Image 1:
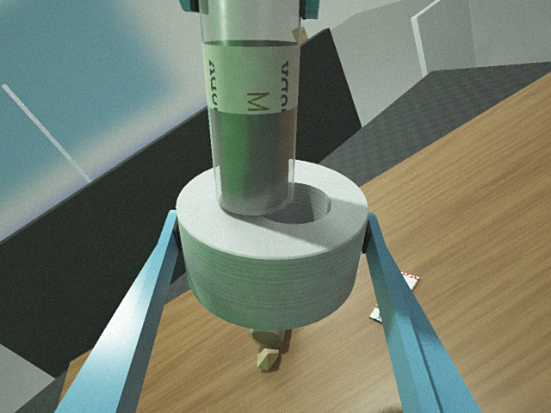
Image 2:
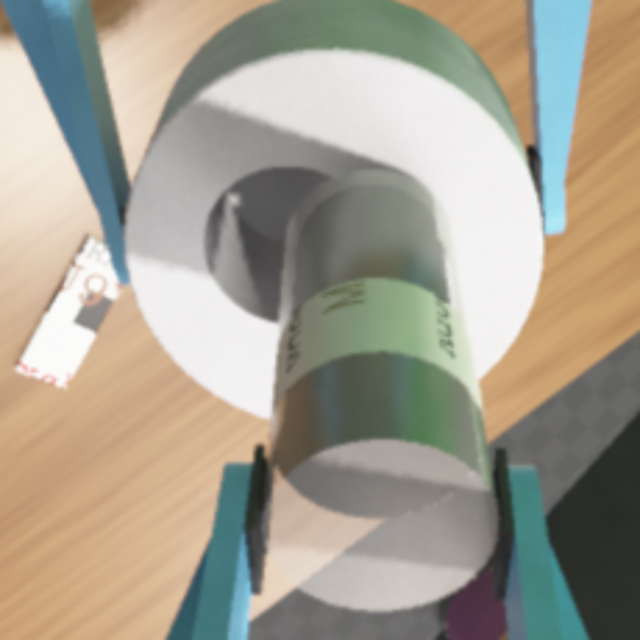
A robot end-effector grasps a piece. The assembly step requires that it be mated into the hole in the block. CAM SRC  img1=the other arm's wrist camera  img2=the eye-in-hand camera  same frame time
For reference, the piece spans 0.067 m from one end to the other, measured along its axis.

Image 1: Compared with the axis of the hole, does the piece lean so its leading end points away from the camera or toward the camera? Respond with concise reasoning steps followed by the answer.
Leading end at [255, 197]
50 mm back along its center line: [251, 44]
If it were straight, that would be at [253, 45]
The difference has a component of 1.0 px away from the camera
At about 0.48 px/mm, that's 1.0 / 0.48 = 2.1 mm
Its rear end leans asin(2.1 / 50) = 2° that way, so its leading end points toward the camera
=> Toward
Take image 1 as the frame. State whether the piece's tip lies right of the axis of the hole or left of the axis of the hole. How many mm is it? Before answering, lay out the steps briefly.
Leading end at [255, 197], hole at [291, 200]
Gap along the axis ≈ 0.7 mm
Pushed straight in, it lands at [255, 199]
Its miss has a component of 36.2 px left
Scale that way ≈ 2.75 px/mm
Offset = 36.2 / 2.75 = 13.2 mm
=> Left, 13.2 mm
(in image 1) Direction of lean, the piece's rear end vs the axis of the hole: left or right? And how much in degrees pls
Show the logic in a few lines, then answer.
Leading end at [255, 197]
50 mm back along its center line: [251, 44]
If it were straight, that would be at [253, 45]
The difference has a component of 2.3 px left
At about 3.51 px/mm, that's 2.3 / 3.51 = 0.7 mm
Its rear end leans asin(0.7 / 50) = 1° that way, so its leading end points right
=> Left, 1 deg
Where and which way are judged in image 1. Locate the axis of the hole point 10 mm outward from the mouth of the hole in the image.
[292, 176]
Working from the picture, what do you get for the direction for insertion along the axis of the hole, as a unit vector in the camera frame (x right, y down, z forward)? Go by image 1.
[-0.02, 0.85, 0.53]
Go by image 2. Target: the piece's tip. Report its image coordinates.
[370, 246]
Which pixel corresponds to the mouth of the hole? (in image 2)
[291, 250]
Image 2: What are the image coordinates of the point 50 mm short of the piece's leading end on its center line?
[377, 438]
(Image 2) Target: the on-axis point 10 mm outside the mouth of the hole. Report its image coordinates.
[287, 279]
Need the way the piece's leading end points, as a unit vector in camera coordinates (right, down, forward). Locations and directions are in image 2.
[-0.01, -0.66, 0.75]
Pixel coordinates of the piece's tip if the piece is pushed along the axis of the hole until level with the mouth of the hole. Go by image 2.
[370, 244]
